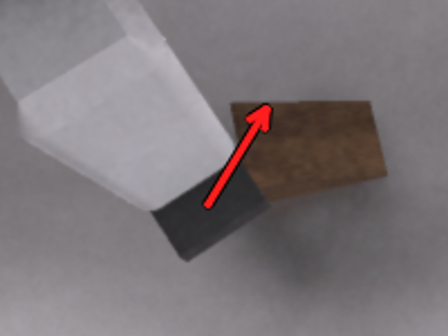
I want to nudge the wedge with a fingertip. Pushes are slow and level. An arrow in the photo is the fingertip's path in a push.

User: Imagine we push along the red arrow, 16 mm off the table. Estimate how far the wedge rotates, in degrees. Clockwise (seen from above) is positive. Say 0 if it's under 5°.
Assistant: 22

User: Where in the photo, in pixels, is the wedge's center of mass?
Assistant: [296, 149]

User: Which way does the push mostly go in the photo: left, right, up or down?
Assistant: up
